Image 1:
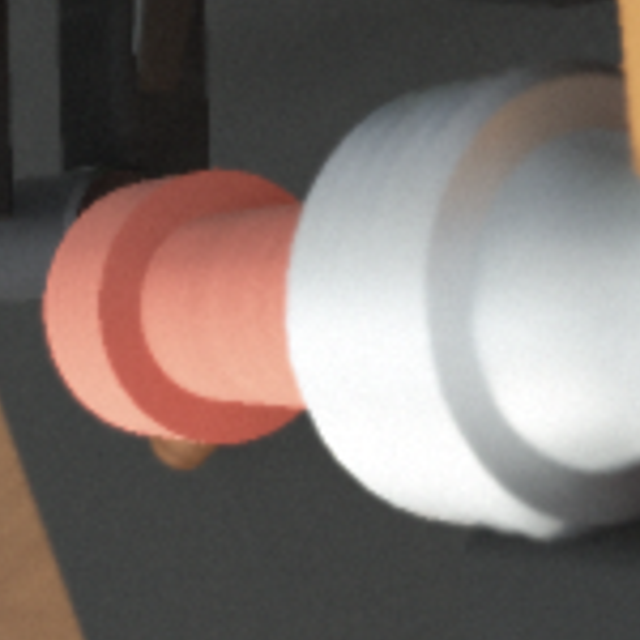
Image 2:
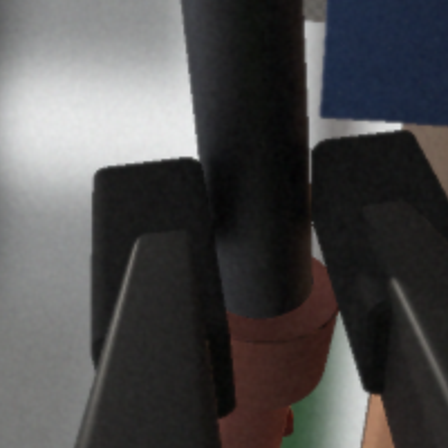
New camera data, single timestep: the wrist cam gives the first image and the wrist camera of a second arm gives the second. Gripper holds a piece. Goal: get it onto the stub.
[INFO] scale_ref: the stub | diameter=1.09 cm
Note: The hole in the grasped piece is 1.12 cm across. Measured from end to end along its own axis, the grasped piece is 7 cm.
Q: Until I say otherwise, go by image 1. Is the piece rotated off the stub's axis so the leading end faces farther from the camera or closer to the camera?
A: farther

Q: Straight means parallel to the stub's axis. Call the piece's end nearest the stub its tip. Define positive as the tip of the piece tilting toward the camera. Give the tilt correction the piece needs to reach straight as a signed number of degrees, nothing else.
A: 10

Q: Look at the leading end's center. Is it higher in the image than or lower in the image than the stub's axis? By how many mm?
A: 7 mm lower

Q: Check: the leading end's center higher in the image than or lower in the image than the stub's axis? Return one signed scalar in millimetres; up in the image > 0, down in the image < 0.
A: -7
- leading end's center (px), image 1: (162, 307)
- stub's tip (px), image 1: (125, 227)
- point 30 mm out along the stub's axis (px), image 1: (367, 197)
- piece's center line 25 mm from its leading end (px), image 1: (318, 305)
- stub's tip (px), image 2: (262, 290)
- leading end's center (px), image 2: (256, 284)
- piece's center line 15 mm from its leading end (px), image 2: (242, 375)
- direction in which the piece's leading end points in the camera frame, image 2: [0.07, -0.87, -0.48]
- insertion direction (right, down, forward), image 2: [-0.11, -0.87, -0.48]
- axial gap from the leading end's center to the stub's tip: 5 mm
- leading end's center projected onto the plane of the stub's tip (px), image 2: (254, 253)
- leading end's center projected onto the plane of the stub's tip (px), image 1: (131, 309)
